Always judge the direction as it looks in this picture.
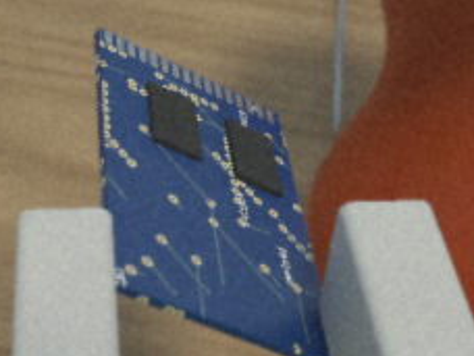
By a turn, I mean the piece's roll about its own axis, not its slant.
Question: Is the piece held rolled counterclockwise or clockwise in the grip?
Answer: Clockwise
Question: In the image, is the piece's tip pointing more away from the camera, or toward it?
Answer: Away
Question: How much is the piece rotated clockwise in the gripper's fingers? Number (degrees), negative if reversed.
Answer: 30.7
